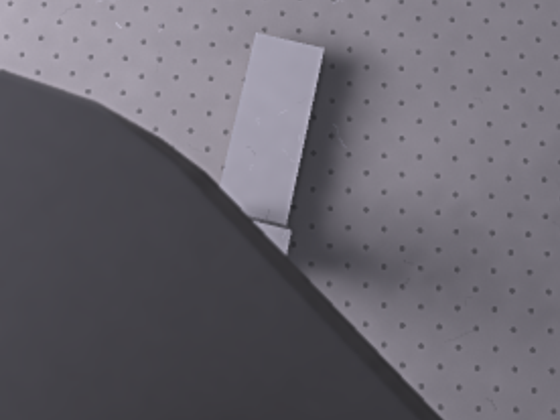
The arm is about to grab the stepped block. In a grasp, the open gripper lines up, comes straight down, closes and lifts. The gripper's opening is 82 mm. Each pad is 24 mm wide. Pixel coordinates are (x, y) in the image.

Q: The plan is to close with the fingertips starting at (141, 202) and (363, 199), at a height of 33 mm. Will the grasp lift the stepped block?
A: Yes
